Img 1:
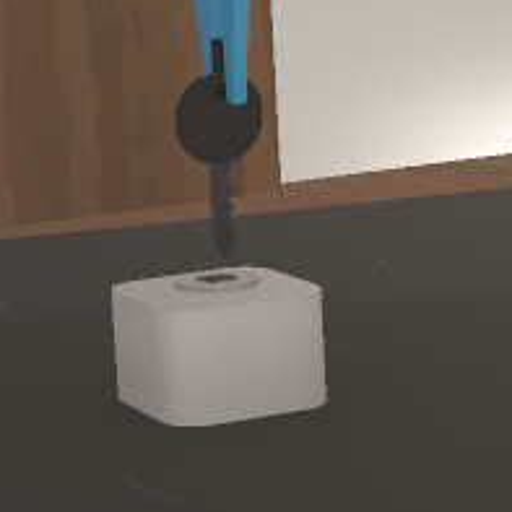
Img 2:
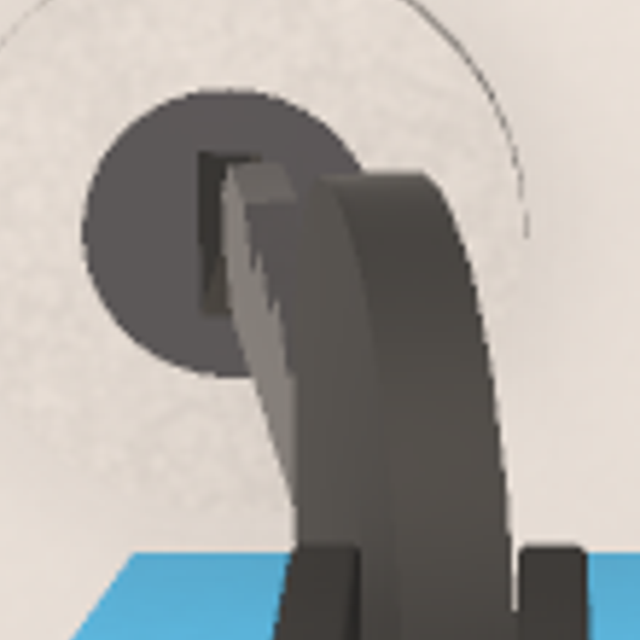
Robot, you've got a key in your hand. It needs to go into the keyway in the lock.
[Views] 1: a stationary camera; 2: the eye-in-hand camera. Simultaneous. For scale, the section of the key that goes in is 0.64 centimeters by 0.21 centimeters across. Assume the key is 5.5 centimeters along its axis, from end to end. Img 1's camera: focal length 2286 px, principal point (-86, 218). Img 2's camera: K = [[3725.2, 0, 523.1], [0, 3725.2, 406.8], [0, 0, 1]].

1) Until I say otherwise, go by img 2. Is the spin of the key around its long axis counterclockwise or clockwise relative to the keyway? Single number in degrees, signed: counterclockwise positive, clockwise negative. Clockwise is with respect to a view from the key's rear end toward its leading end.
1
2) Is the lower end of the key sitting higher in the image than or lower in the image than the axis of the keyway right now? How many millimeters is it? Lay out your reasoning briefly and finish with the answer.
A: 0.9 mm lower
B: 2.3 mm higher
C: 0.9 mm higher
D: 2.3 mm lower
Leading end at (248, 215), keyway at (230, 234)
Gap along the axis ≈ 6.3 mm
Pushed straight in, it lands at (259, 180)
Its miss has a component of 54.3 px up in the image
Scale that way ≈ 23.36 px/mm
Offset = 54.3 / 23.36 = 2.3 mm
Answer: B
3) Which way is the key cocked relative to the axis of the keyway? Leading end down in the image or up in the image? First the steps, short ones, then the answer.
Leading end at (248, 215)
30 mm back along its center line: (343, 478)
If it were straight, that would be at (182, 426)
The difference has a component of 56.1 px down in the image
At about 29.5 px/mm, that's 56.1 / 29.5 = 1.9 mm
Its rear end leans asin(1.9 / 30) = 4° that way, so its leading end points up in the image
Answer: Up
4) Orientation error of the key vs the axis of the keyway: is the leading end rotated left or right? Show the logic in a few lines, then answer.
Leading end at (248, 215)
30 mm back along its center line: (343, 478)
If it were straight, that would be at (182, 426)
The difference has a component of 158.7 px right
At about 30.81 px/mm, that's 158.7 / 30.81 = 5.2 mm
Its rear end leans asin(5.2 / 30) = 10° that way, so its leading end points left
Answer: Left
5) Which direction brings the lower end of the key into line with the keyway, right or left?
Left
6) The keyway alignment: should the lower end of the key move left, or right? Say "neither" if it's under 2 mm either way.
neither
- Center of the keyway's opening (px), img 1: (217, 278)
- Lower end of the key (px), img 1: (224, 256)
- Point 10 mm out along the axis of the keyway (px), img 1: (214, 244)
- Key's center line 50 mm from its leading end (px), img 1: (218, 90)
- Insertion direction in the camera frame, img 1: [0.08, 0.98, 0.16]
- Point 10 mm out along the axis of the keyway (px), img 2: (211, 294)
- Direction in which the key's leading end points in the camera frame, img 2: [-0.17, -0.33, 0.93]
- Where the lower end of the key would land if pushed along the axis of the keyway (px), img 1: (226, 277)
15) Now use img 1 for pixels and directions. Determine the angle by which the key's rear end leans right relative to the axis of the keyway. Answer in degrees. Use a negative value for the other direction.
1
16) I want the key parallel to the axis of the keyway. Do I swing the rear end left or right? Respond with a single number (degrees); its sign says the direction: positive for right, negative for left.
-1
